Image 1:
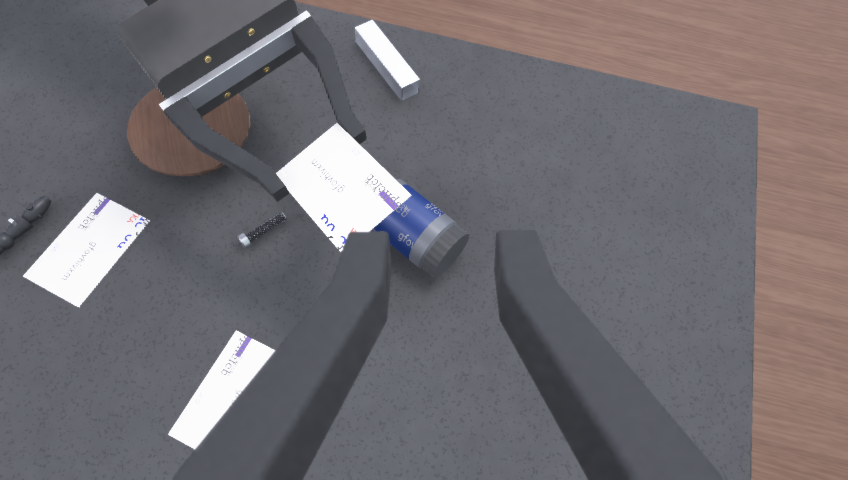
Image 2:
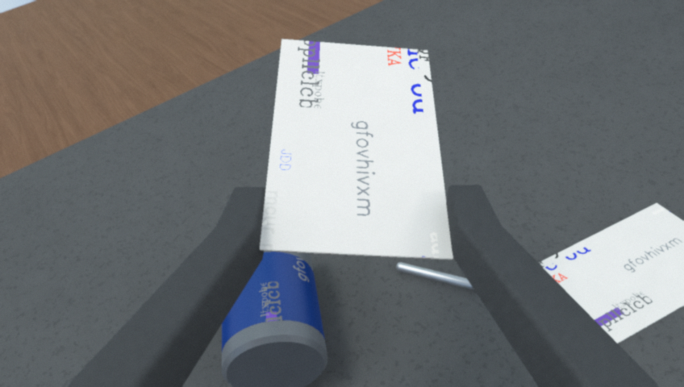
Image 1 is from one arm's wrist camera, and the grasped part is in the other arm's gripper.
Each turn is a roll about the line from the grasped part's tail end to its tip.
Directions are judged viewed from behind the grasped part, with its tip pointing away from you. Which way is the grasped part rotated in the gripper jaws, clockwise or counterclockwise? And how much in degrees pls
clockwise, 7 degrees
